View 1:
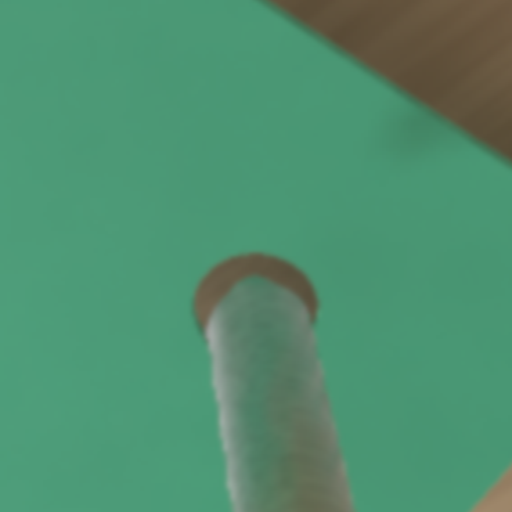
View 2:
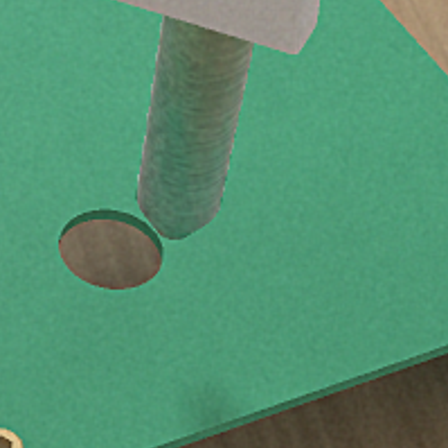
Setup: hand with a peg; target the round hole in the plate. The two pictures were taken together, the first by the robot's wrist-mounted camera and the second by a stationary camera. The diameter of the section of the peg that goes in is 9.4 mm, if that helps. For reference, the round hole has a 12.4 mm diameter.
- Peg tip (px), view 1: [253, 296]
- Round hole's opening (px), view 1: [255, 308]
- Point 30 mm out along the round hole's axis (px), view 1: [241, 496]
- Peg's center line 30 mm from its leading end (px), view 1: [290, 493]
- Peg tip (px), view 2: [173, 224]
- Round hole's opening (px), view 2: [110, 248]
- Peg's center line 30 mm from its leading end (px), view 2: [202, 62]
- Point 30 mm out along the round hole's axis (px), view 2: [149, 71]
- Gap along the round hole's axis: 9 mm
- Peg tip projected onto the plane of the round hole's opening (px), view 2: [161, 272]
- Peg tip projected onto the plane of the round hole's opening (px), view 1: [257, 249]
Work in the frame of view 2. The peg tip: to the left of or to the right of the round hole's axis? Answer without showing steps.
Right
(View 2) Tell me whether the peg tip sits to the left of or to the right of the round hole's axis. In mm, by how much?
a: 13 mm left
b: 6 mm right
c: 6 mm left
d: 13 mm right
b
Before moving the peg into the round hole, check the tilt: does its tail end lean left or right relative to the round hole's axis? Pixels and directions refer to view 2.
Left
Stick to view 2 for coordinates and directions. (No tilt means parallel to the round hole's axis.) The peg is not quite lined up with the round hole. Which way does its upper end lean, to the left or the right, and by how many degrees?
To the left, 2.3°
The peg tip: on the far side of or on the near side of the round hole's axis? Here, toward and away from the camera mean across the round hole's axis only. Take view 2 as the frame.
Near side
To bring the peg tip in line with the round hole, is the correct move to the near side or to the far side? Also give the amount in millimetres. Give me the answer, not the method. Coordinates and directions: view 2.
Far side, 2 mm
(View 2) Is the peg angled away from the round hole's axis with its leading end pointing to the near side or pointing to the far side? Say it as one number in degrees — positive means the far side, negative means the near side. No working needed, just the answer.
7.7
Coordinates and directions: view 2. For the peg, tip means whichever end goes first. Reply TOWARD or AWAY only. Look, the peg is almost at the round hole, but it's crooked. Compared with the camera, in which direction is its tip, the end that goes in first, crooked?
AWAY
